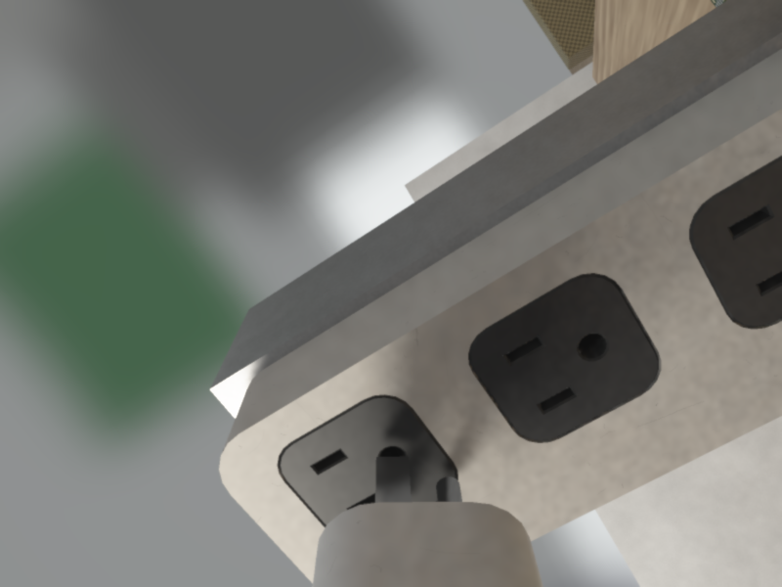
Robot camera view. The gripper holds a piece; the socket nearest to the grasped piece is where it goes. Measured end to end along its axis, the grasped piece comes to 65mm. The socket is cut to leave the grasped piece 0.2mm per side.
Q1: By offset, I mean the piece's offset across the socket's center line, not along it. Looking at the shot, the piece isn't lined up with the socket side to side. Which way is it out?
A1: Right
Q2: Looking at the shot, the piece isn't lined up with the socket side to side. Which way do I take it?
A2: Left
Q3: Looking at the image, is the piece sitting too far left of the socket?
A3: No
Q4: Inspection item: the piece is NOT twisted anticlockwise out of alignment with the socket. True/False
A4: True
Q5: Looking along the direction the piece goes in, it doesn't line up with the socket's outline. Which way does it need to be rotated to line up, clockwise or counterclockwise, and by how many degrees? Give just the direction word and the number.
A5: counterclockwise 33.7
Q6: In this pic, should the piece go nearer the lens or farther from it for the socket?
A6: Nearer
